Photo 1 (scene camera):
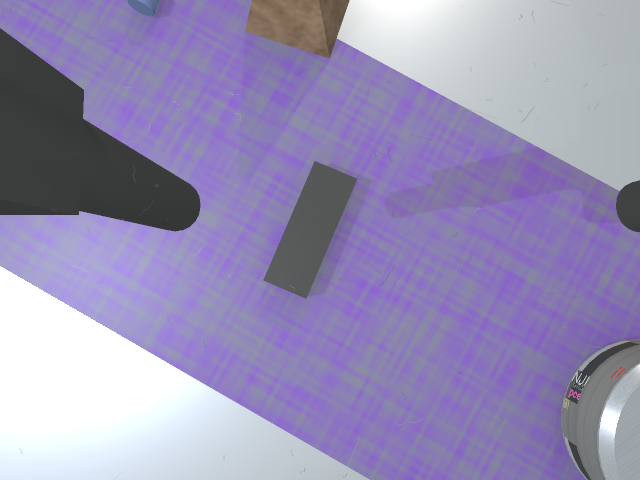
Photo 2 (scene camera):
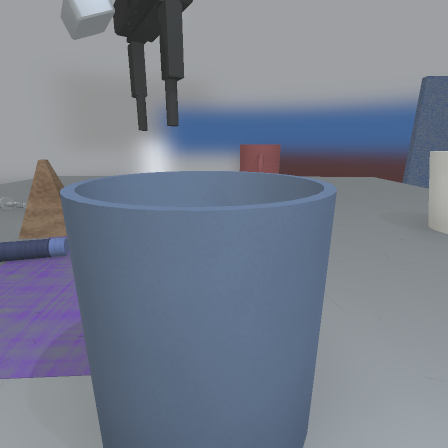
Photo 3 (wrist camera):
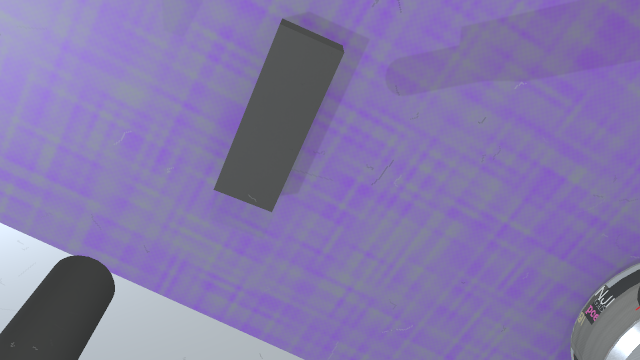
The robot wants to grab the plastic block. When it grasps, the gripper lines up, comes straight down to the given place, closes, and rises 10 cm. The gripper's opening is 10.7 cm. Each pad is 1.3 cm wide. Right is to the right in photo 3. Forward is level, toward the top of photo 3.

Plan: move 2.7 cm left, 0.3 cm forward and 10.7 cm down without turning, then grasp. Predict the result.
It's held firmly, and lifts cleanly.

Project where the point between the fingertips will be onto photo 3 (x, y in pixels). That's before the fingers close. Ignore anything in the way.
[279, 116]

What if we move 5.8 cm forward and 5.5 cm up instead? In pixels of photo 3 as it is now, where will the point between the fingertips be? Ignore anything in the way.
[482, 51]

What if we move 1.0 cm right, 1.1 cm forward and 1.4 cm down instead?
[417, 206]

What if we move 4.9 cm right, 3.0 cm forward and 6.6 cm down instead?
[528, 69]

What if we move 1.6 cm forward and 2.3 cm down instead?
[370, 171]

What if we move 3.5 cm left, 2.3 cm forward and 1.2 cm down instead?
[209, 161]

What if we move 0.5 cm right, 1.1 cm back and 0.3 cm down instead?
[399, 319]

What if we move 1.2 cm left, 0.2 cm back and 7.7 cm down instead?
[319, 158]
